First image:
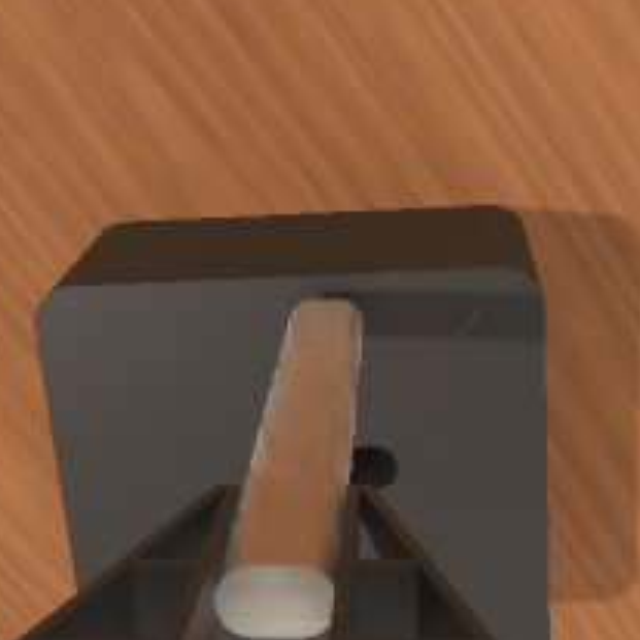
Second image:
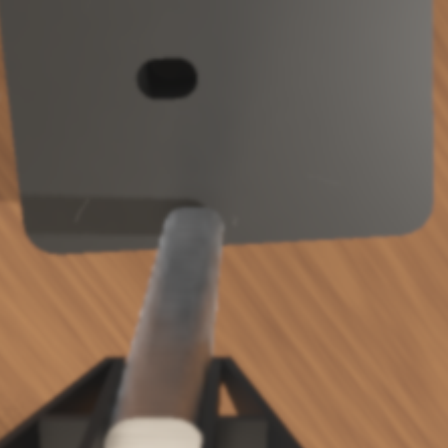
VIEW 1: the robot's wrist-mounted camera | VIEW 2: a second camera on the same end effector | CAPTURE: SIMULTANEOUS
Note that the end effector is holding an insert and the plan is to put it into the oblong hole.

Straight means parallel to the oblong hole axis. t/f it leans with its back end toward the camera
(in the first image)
true

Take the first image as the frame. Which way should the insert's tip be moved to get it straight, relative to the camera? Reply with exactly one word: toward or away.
toward

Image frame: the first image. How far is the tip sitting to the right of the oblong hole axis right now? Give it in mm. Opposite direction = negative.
-10.7

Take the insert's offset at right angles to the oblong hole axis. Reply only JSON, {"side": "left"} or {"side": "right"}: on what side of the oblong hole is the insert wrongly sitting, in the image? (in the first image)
{"side": "left"}

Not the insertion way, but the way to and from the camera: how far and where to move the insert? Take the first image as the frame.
31.6 mm farther from the camera

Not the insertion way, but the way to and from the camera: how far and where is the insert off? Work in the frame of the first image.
31.6 mm too close to the camera

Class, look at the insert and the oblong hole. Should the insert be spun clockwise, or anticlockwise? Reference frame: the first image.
anticlockwise
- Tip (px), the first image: (326, 323)
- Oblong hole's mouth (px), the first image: (362, 468)
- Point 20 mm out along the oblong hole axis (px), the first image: (356, 520)
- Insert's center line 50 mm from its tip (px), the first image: (306, 434)
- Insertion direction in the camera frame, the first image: [0.02, -0.33, 0.94]
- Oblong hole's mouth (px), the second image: (167, 78)
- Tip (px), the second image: (194, 226)
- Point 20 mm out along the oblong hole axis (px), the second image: (160, 91)
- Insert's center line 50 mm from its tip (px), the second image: (178, 314)
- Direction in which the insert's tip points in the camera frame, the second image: [0.00, -0.29, 0.96]
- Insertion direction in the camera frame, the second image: [-0.02, -0.25, 0.97]
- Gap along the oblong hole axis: 6.5 mm
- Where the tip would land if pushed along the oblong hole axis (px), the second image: (195, 218)
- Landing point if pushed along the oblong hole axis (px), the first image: (328, 310)

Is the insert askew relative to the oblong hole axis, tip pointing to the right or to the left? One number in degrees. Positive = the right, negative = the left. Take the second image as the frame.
+1
